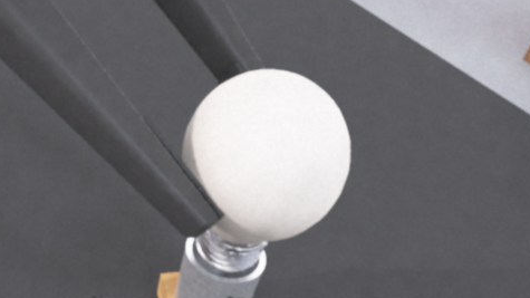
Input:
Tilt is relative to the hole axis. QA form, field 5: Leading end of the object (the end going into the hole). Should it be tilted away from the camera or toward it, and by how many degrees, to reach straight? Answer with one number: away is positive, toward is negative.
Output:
-22°
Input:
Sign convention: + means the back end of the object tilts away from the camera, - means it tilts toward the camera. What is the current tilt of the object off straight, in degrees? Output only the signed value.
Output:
-22
